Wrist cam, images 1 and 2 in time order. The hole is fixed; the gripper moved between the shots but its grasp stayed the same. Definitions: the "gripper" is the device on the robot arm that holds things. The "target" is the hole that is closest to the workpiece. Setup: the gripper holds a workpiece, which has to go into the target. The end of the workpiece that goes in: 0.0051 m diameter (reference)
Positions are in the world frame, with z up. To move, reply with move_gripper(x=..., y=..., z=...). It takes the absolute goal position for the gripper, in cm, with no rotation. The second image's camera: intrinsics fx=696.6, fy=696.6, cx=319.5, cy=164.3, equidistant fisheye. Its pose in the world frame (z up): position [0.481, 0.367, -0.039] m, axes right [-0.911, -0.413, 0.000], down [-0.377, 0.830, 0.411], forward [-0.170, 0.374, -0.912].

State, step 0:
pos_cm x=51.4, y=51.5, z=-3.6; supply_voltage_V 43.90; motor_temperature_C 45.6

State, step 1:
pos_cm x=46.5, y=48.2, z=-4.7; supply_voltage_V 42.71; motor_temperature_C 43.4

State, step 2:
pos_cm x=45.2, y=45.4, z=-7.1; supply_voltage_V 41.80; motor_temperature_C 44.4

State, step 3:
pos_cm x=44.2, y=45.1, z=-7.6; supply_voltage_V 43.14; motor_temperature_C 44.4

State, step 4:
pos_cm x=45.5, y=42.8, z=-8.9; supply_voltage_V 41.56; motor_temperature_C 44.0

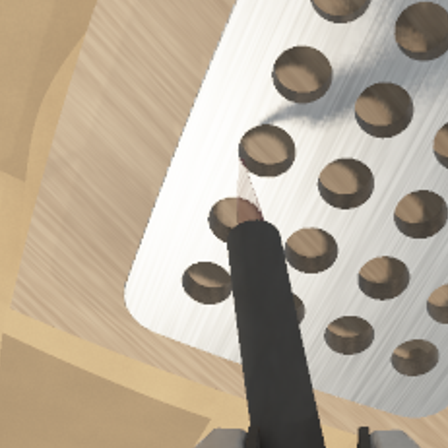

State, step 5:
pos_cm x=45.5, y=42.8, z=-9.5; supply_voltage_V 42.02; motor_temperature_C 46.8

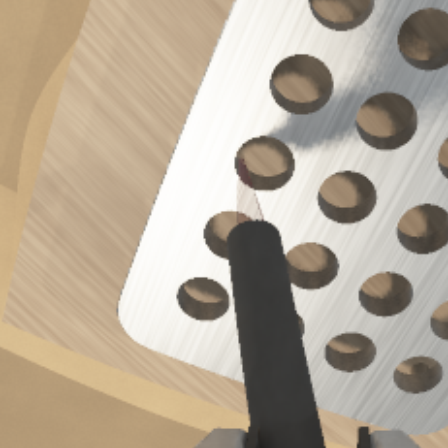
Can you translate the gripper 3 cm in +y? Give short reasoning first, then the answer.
Now at x=45.5, y=42.8, z=-9.5
Move by x=0.0, y=3.0, z=0.0
x: 45.5 + 0.0 = 45.5
y: 42.8 + 3.0 = 45.8
z: -9.5 + 0.0 = -9.5
Answer: move_gripper(x=45.5, y=45.8, z=-9.5)
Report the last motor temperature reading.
46.8 C
